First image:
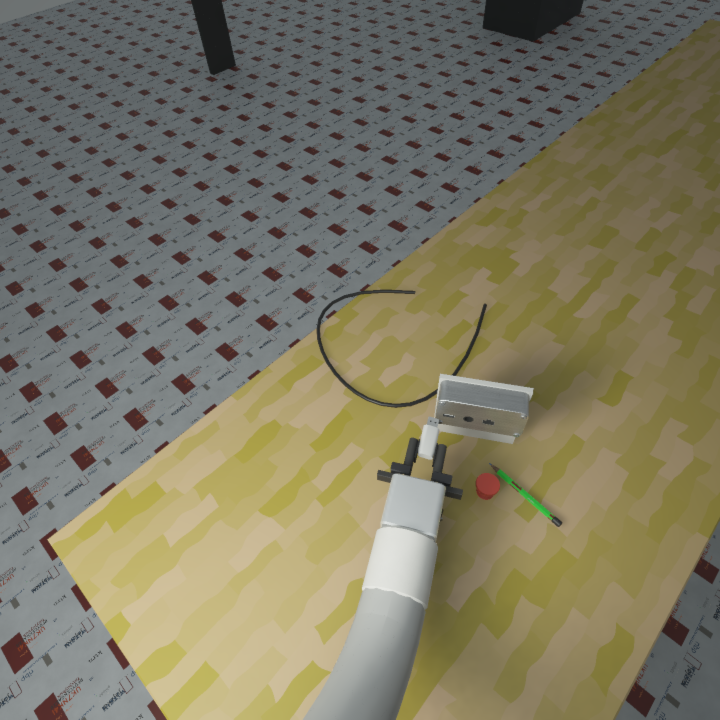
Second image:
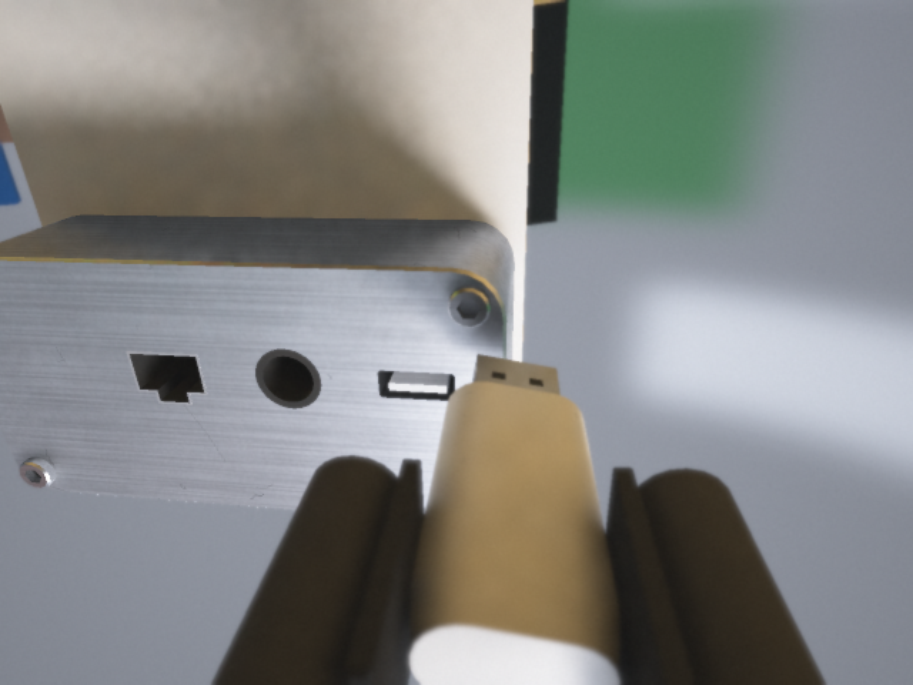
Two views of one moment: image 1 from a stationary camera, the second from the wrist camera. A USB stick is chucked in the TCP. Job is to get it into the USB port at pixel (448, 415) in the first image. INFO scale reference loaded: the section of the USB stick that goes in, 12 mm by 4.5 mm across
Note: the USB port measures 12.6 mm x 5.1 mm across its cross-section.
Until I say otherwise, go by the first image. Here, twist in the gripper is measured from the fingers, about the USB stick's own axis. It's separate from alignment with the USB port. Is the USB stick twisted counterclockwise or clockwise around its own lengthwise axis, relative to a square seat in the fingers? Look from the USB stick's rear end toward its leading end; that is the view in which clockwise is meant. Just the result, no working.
clockwise
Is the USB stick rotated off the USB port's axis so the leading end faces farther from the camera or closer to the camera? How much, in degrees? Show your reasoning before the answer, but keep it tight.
If it were straight, the USB stick would be seen about 58° from end-on
It's seen about 59° from end-on
Its rear end leans 59 - 58 = 1° farther from the camera, so its leading end points closer to the camera
Answer: closer, 1°
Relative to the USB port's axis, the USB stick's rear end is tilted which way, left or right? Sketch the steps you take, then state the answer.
Leading end at [433, 418]
30 mm back along its center line: [428, 441]
If it were straight, that would be at [429, 441]
The difference has a component of 1.2 px left
At about 0.93 px/mm, that's 1.2 / 0.93 = 1.3 mm
Its rear end leans asin(1.3 / 30) = 2° that way, so its leading end points right
Answer: left
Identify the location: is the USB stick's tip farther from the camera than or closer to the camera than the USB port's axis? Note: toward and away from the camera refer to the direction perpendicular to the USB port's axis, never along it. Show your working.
The first image: leading end at [433, 418], USB port at [448, 415]
The second image: leading end at [514, 373], USB port at [416, 385]
Let g be the gap along the axis, d the offset away from the first image's camera, and s the offset to the right in the first image
s ≈ -15.8 mm
In the first image it looks 5.7 mm out along the axis: 0.85 g + 0.53 d + 0.01 s = 5.7
In the second image it looks -6.8 mm out along the axis: 0.54 g - 0.79 d + 0.3 s = -6.8
Solving: g = 3.7 mm, d = 5.1 mm
Answer: farther
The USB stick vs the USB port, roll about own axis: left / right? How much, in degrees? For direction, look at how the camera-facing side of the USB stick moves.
right, 10°
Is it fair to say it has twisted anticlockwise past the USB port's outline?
No
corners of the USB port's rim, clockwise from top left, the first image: [443, 413], [454, 415], [454, 418], [442, 416]
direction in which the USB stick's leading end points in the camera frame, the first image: [0.27, -0.78, 0.57]
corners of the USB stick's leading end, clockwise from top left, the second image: [477, 353], [557, 367], [550, 393], [472, 379]
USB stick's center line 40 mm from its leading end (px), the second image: [513, 591]
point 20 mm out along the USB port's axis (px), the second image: [387, 463]
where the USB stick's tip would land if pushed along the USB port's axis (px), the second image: [515, 361]
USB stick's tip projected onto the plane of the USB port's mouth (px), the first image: [434, 415]
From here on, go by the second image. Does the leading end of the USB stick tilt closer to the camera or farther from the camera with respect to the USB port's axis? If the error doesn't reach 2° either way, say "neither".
neither
